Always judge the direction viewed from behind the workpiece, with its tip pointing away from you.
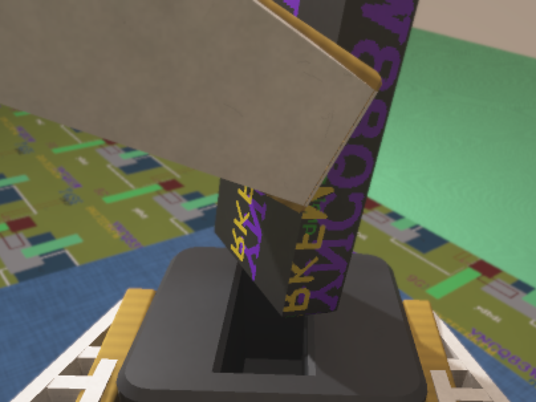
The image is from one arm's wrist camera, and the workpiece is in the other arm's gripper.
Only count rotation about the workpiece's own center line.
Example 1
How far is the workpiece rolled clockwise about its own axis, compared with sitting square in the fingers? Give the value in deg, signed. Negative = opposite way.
-27.4
